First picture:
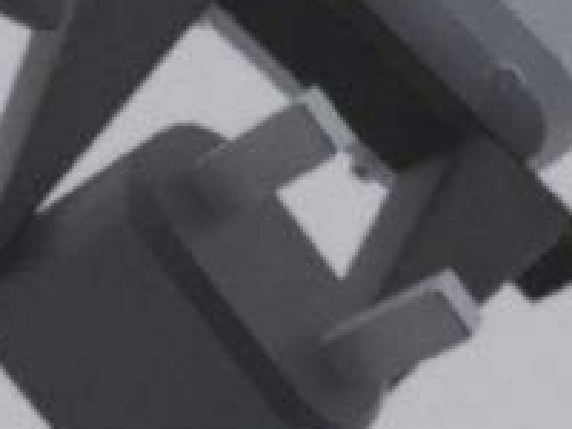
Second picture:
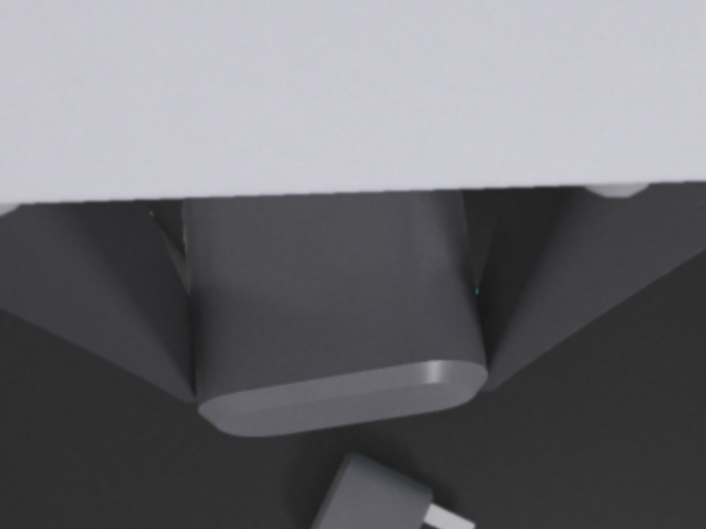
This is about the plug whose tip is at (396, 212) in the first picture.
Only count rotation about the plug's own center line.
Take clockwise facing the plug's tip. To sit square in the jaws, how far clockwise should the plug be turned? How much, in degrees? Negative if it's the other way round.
-12

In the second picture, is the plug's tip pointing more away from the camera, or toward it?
away

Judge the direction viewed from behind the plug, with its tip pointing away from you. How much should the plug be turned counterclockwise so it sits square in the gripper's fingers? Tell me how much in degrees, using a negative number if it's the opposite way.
-12

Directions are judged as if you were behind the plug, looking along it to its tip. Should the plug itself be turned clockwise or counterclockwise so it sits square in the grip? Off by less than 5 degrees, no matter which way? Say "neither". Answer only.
clockwise

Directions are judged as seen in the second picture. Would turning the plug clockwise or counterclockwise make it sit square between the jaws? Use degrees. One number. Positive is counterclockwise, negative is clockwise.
-12
